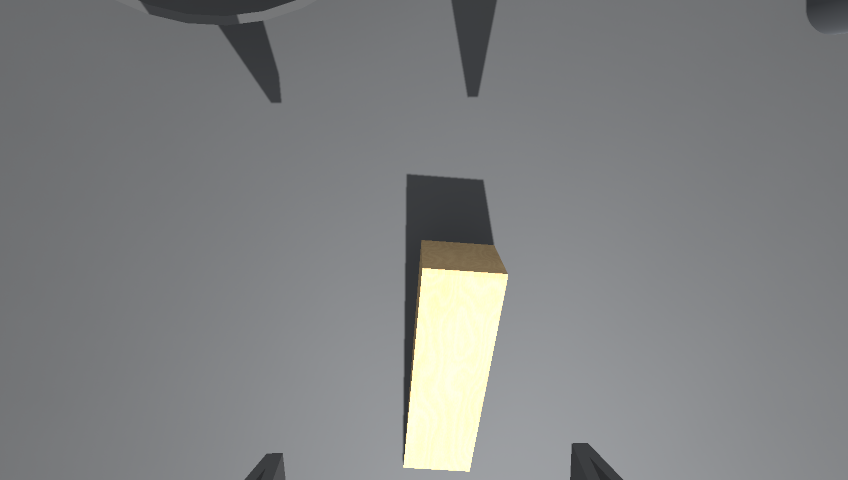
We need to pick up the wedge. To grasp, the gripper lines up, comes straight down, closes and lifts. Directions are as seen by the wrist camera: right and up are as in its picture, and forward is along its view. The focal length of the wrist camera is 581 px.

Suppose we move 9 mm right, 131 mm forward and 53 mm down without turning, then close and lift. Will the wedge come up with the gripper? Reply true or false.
false
